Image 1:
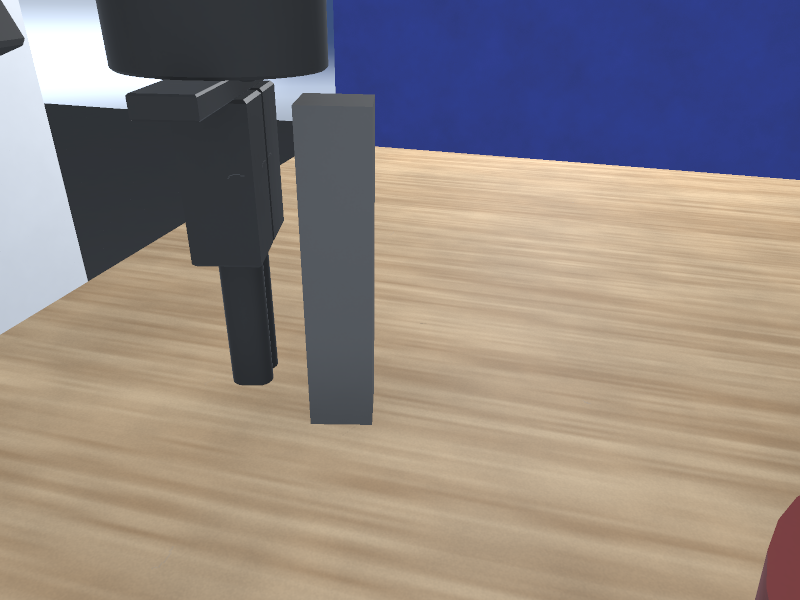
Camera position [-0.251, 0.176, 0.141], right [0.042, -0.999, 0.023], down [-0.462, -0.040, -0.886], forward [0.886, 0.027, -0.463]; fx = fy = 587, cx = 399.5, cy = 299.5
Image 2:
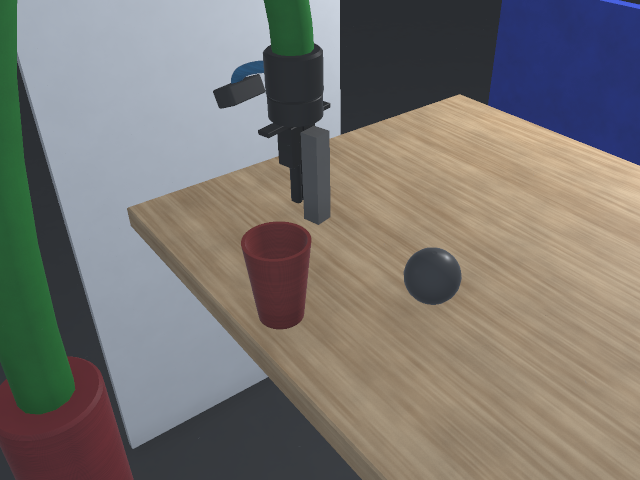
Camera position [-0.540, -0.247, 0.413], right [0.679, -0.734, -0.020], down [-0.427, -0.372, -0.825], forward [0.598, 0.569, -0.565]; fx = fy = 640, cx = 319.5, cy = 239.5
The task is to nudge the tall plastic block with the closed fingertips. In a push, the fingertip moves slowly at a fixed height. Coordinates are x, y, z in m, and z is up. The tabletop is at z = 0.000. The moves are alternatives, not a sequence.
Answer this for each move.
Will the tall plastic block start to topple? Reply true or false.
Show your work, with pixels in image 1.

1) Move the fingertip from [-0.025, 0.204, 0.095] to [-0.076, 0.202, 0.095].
Center of mass: [340, 272]
Path: [348, 128] to [336, 163]
The push is 0.095 m up, and the edge of the base is 0.011 m past the center of mass.
Tipping takes table friction over about 0.1, and most tables have more.
Answer: true

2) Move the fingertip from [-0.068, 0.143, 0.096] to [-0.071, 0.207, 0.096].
Center of mass: [340, 272]
Path: [527, 159] to [321, 154]
The push is 0.096 m up, and the edge of the base is 0.011 m past the center of mass.
Tipping takes table friction over about 0.1, and most tables have more.
Answer: true
